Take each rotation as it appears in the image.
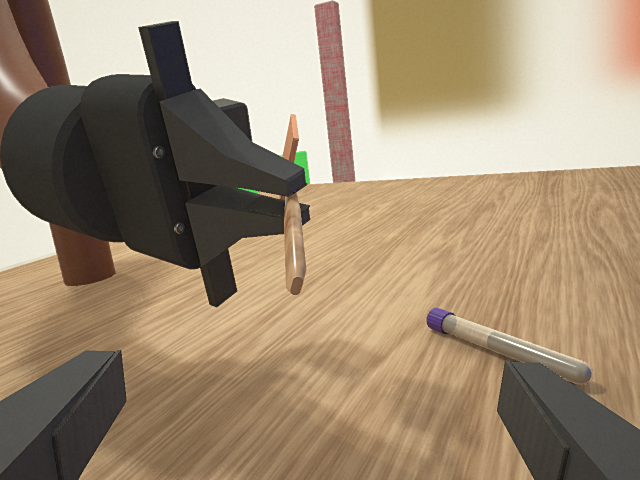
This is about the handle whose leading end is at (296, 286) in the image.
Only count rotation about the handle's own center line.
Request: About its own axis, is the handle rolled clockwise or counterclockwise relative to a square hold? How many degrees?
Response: 18° clockwise
